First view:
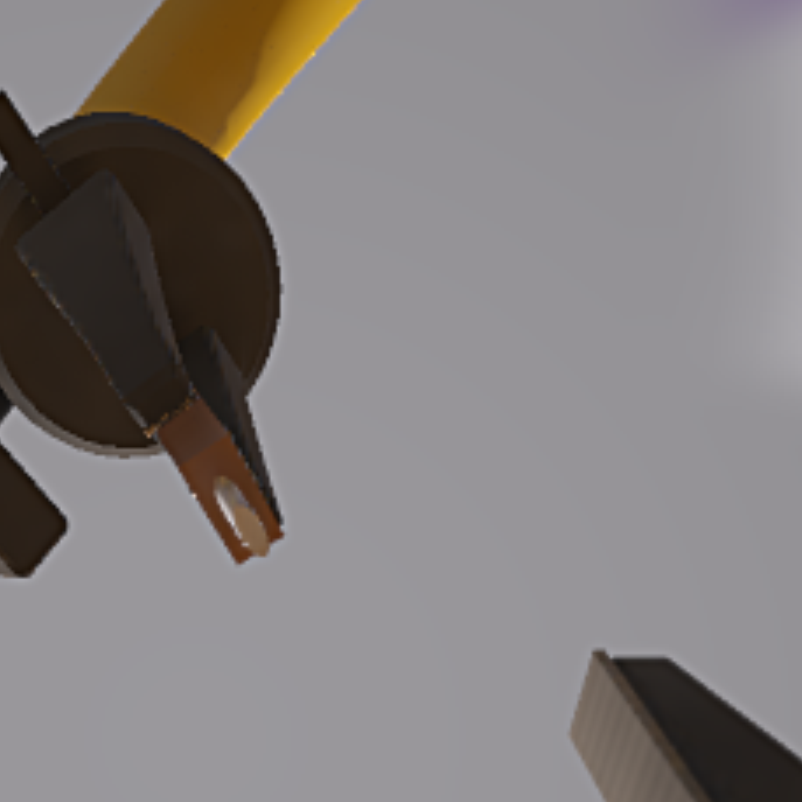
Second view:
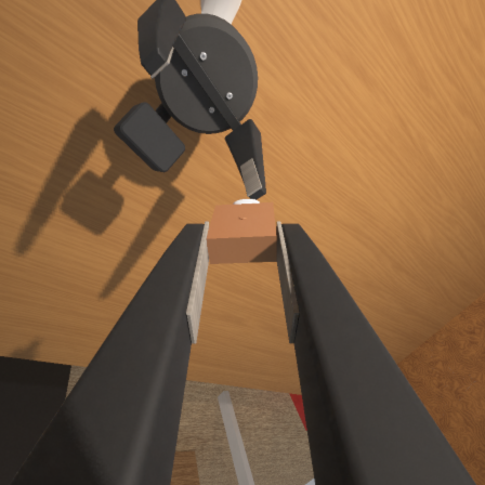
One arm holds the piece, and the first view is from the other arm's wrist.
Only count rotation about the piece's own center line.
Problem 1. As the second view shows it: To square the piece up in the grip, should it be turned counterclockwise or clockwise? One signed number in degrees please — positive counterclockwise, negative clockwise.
-5
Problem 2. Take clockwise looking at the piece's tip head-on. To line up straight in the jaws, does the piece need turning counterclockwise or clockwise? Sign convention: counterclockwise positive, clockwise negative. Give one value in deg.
5
